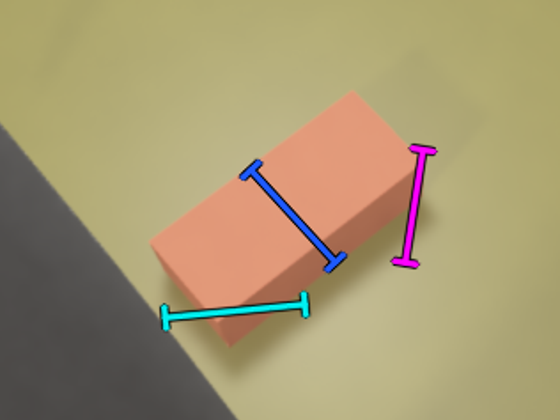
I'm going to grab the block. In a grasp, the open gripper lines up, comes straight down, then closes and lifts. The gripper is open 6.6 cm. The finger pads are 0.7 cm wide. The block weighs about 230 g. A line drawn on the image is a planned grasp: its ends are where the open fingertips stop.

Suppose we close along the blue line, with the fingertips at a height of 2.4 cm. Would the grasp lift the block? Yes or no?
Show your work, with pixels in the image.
Open fingertips: [250, 170] and [335, 262]
Way in: clear.
The fingers overlap it by 1.4 cm from their tips.
Width at the pads: 5.3 cm
Once gripped, the pads press on it head-on.
Weight: about 230 g
Center of mass: [291, 217], 0.1 cm horizontally from the middle of where it's gripped
The pads can hold that.
Answer: Yes
